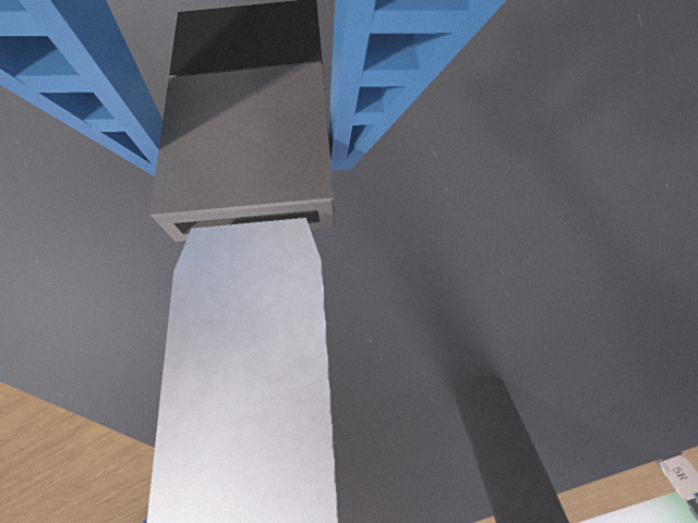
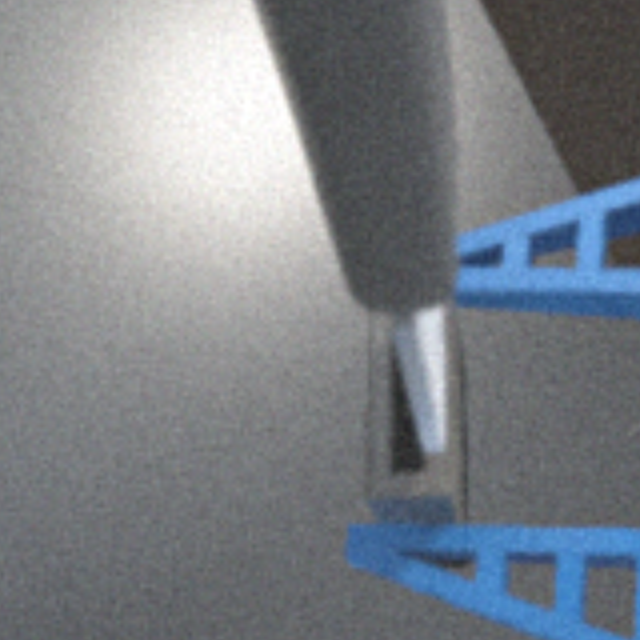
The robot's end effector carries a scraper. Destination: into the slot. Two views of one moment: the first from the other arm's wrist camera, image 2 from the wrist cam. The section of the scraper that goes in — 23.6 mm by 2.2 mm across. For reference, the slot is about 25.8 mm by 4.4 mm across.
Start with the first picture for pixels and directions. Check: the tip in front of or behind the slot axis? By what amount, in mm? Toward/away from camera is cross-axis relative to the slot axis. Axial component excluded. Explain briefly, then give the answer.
The first picture: tip at (249, 224), slot at (248, 222)
The second picture: tip at (437, 373), slot at (408, 371)
Let g be the gap along the axis, d the offset away from the first picture's camera, and s the offset to the right in the first picture
s ≈ 0.2 mm
In the first picture it looks 0.3 mm out along the axis: 0.87 g + 0.49 d = 0.3
In the second picture it looks 3.3 mm across the axis (right is positive): -0.87 d - 0.49 s = 3.3
Solving: g = 2.5 mm, d = -3.9 mm
=> 3.9 mm in front
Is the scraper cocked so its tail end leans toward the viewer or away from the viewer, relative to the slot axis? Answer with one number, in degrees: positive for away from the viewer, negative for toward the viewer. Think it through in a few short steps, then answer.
If it were straight, the scraper would be seen about 61° from end-on
It's seen about 60° from end-on
Its tail end leans 61 - 60 = 1° toward the viewer, so its tip points away from the viewer
=> -1
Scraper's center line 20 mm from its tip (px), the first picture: (247, 341)
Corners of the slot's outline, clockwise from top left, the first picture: (173, 223), (318, 210), (320, 222), (183, 234)
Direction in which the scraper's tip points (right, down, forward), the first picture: [-0.08, -0.90, 0.42]
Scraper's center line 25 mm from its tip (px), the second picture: (424, 306)
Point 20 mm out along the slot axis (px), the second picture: (394, 320)
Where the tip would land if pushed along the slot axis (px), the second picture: (438, 379)
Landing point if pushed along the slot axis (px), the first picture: (249, 211)
